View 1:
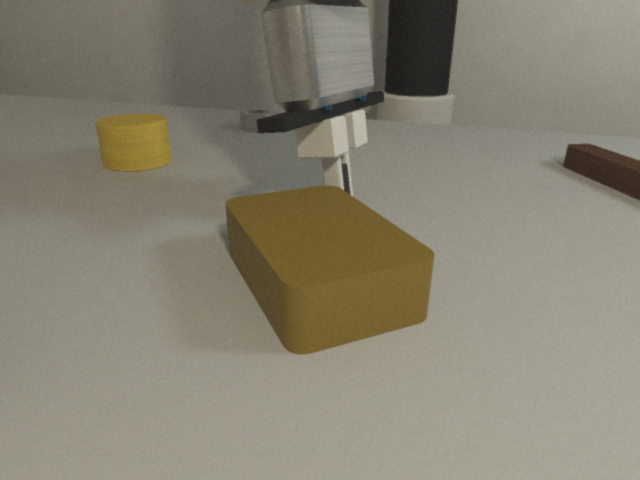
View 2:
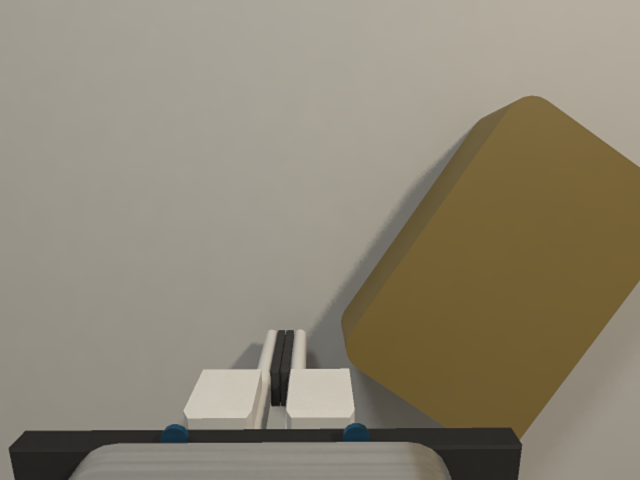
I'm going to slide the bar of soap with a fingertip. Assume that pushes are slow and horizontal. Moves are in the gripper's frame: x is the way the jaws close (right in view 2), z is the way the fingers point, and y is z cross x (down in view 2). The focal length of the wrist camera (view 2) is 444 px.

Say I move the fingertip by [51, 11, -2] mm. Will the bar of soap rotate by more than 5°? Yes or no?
Yes

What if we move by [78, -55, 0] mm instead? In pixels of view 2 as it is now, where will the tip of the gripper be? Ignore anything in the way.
[558, 165]

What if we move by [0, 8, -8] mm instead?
[285, 381]

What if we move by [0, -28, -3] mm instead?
[283, 260]
